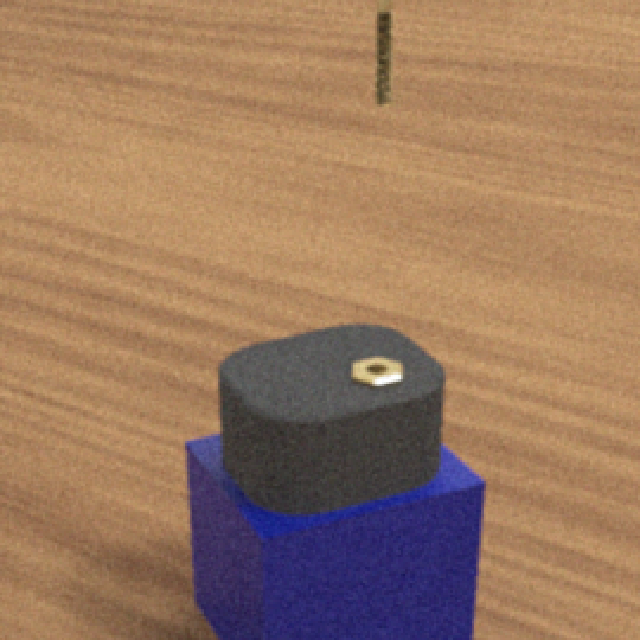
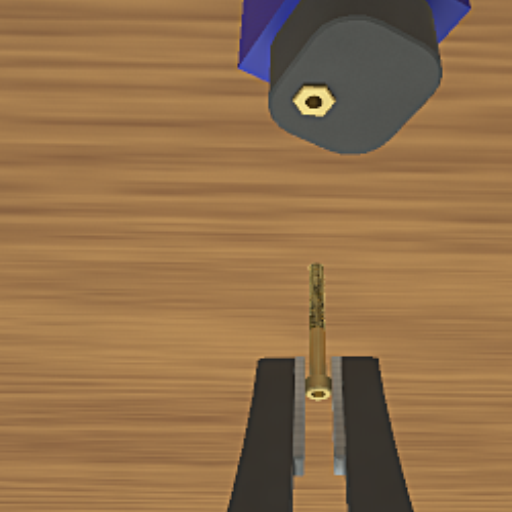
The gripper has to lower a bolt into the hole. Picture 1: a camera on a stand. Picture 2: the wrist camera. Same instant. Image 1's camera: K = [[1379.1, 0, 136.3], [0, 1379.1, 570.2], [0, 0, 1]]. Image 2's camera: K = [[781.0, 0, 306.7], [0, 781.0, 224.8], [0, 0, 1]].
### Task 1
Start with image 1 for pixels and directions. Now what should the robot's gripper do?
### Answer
It's lined up and straight, so guide it straight in.
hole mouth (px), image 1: (376, 368)
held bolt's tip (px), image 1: (382, 103)
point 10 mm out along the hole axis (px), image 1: (378, 318)
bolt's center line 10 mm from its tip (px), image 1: (384, 40)
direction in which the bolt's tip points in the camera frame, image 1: [0.08, 0.82, 0.57]
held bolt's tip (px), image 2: (316, 266)
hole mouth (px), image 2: (314, 102)
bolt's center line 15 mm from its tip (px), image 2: (317, 333)
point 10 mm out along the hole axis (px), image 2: (314, 132)
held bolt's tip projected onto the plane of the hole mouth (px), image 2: (314, 100)
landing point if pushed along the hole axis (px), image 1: (375, 369)
